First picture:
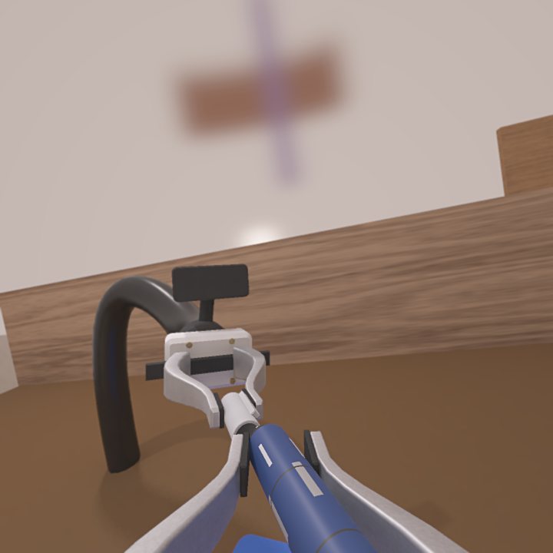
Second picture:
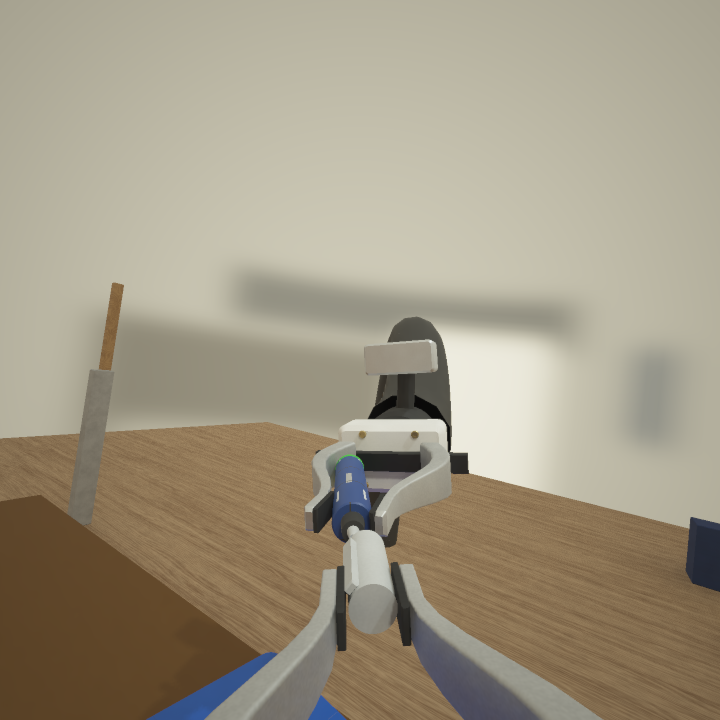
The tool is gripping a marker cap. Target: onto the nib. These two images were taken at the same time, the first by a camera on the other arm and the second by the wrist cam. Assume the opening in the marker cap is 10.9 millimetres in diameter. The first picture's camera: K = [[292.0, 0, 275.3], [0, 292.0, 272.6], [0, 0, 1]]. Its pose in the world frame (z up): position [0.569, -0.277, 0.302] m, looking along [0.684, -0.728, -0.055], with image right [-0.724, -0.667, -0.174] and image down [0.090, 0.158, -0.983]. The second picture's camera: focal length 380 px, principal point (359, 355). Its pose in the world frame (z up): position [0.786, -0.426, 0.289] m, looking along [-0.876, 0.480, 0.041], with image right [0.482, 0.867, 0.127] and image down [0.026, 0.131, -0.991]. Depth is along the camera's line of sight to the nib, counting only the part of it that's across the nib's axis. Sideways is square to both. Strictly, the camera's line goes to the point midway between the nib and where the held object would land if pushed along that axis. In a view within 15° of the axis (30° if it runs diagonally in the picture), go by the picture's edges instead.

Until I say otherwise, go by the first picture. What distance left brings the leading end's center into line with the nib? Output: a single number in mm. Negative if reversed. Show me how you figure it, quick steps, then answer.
Leading end at (247, 435), nib at (258, 429)
Gap along the axis ≈ 1.9 mm
Pushed straight on, it lands at (248, 438)
Its miss has a component of 12.5 px left
Scale that way ≈ 2.47 px/mm
Offset = 12.5 / 2.47 = 5.1 mm
Final answer: -5.1
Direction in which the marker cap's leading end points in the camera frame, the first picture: [0.35, -0.02, -0.94]
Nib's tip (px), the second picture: (353, 538)
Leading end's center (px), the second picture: (365, 548)
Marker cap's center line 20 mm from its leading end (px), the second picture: (369, 580)
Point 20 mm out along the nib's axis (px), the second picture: (355, 568)
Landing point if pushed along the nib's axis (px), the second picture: (365, 545)
